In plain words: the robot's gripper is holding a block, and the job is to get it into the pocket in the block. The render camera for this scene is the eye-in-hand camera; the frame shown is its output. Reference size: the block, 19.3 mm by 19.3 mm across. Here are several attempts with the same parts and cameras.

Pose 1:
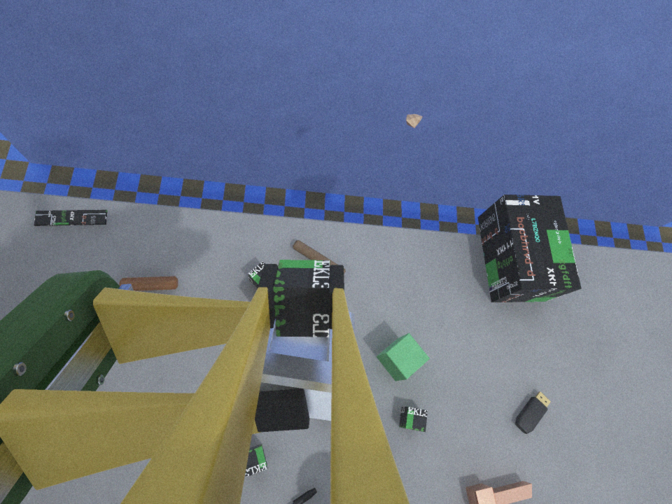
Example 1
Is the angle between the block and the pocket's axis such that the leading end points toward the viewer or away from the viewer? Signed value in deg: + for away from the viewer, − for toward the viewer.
1
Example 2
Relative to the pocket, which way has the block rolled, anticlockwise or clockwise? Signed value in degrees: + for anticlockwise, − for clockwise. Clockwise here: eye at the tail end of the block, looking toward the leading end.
1
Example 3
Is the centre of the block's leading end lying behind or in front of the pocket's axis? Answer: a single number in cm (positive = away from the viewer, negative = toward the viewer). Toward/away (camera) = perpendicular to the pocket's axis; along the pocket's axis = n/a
-0.27
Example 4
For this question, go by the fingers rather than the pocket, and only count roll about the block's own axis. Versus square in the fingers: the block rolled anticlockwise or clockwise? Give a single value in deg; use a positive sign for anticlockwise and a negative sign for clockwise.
0

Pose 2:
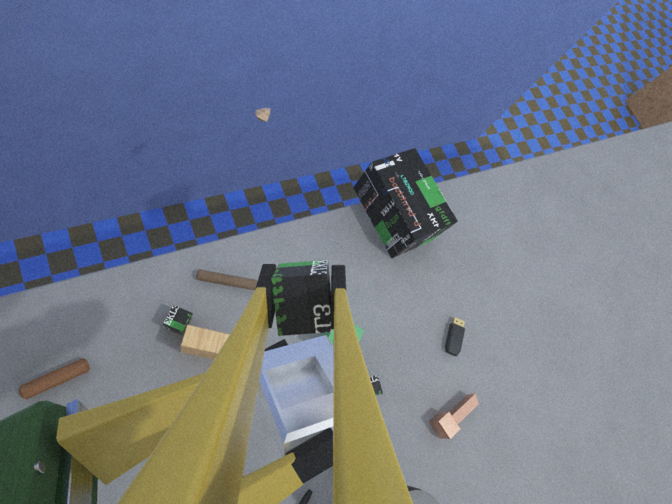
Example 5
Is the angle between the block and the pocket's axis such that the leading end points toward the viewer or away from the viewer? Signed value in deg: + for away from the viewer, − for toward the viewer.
-15
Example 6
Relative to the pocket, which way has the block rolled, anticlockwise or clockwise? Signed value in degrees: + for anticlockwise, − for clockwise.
-24
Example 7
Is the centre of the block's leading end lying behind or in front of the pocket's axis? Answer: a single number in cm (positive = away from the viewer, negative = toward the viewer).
-0.37
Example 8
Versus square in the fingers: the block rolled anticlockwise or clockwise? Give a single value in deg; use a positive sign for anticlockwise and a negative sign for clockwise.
-1

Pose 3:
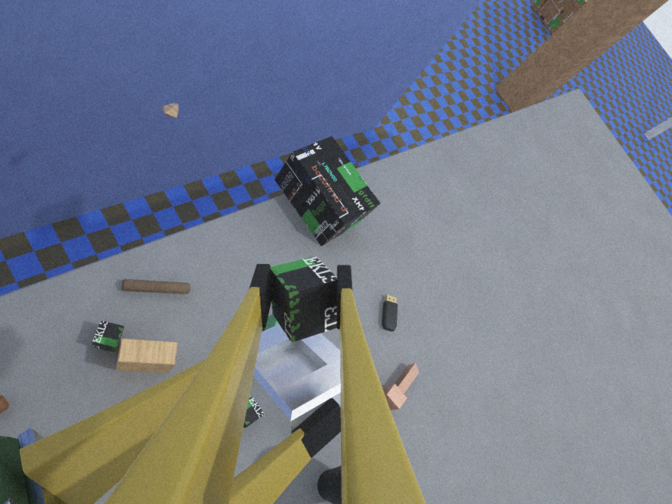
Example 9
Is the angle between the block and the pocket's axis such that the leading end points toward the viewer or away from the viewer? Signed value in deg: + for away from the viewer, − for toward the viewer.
0
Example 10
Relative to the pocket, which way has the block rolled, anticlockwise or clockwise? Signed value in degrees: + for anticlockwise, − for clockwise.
-10
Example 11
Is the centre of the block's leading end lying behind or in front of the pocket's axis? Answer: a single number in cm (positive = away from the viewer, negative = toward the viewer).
-0.35
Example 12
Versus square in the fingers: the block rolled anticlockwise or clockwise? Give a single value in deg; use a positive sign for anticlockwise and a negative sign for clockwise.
28

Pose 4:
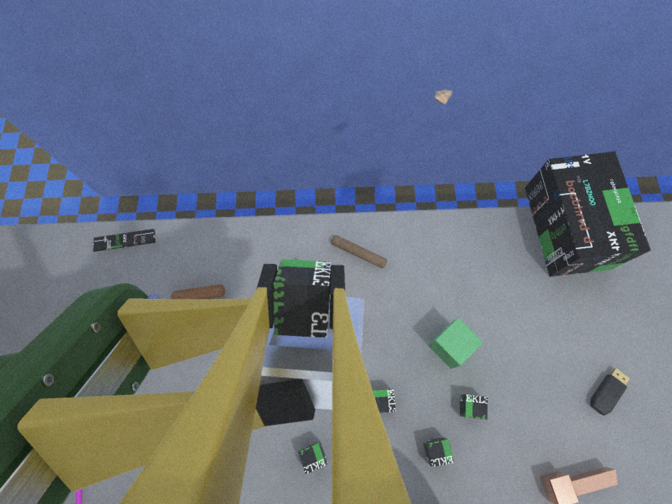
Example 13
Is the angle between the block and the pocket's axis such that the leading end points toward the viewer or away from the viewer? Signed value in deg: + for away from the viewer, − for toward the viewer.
-4
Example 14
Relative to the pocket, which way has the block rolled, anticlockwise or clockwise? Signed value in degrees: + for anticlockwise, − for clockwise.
4
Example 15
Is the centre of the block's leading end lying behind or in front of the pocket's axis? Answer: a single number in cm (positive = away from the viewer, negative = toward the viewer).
-0.24
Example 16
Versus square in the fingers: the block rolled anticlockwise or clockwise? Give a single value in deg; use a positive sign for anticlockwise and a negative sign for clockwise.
-2

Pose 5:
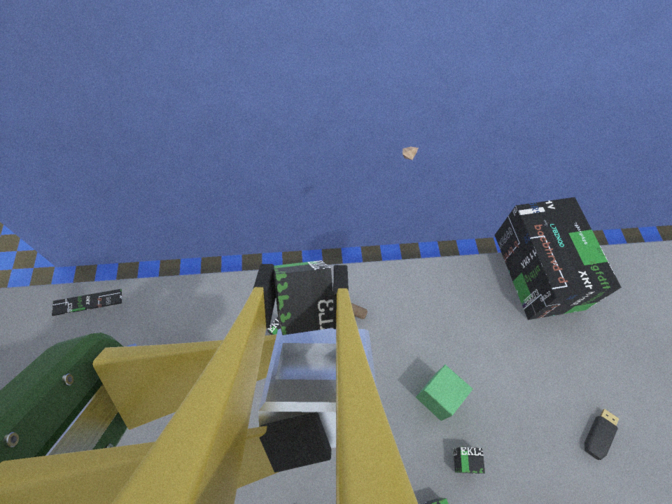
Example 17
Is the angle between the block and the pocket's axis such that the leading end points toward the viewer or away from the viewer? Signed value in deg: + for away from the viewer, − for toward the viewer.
-12
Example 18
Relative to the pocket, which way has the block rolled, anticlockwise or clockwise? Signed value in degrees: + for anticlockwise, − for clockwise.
12
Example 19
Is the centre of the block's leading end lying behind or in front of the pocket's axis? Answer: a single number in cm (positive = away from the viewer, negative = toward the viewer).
0.87
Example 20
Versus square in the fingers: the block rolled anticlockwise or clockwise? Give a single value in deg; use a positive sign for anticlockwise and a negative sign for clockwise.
11

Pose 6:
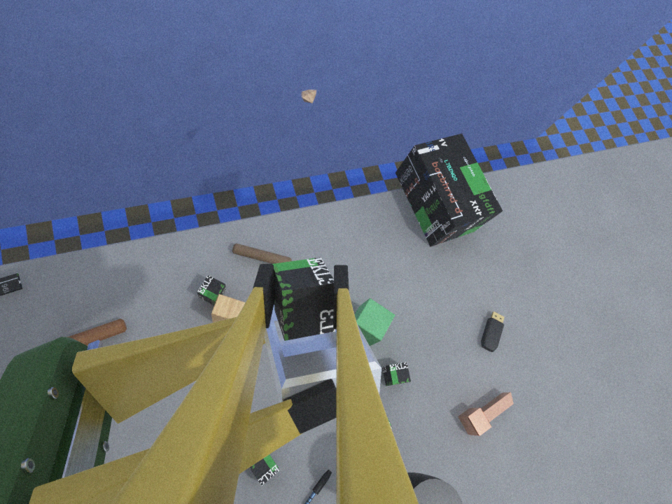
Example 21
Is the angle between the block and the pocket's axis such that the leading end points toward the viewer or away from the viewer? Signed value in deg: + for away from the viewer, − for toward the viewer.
0
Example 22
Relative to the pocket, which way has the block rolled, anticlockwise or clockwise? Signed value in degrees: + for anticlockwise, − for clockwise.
1
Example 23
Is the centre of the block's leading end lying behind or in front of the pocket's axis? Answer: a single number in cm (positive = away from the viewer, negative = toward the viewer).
-0.56
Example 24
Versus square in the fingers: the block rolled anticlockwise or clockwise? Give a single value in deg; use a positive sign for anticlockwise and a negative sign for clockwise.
18

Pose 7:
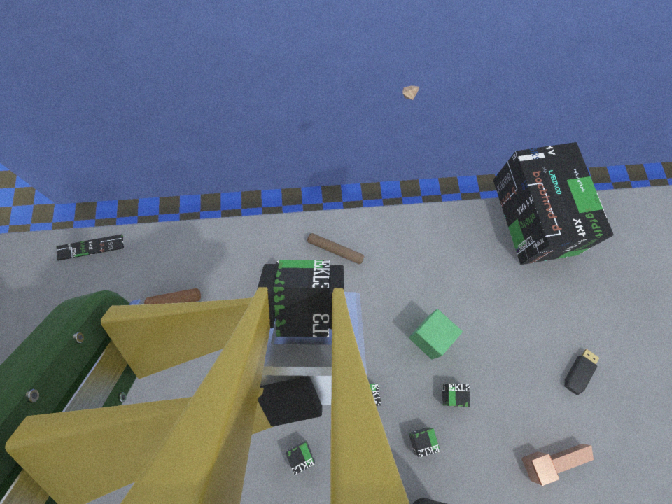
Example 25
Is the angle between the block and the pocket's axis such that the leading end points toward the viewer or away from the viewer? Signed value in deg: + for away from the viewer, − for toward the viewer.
0
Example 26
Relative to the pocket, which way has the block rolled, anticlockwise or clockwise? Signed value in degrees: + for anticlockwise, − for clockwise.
0
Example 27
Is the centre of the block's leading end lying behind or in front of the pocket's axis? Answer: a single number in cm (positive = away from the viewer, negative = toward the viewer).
0.00
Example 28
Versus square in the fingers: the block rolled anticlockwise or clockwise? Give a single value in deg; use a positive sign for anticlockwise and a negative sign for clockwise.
0

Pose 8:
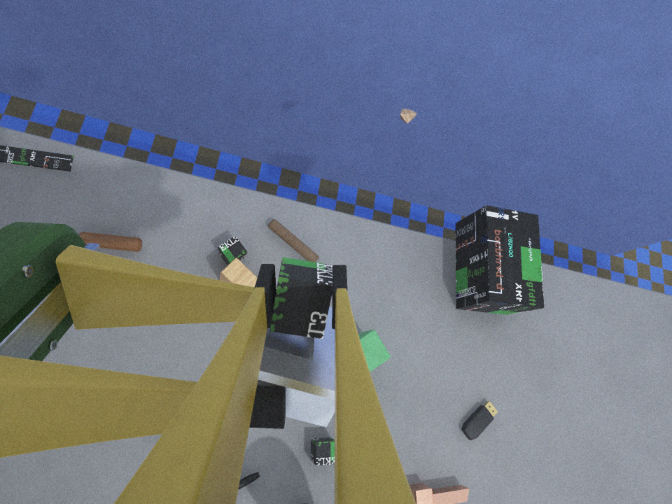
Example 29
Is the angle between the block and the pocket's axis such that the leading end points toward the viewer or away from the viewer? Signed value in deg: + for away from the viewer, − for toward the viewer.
-8
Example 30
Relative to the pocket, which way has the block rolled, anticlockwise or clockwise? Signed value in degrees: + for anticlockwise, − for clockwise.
0
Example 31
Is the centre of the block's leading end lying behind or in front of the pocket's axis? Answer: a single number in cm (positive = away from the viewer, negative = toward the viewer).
0.29
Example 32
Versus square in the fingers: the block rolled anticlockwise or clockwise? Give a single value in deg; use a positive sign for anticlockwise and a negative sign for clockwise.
2
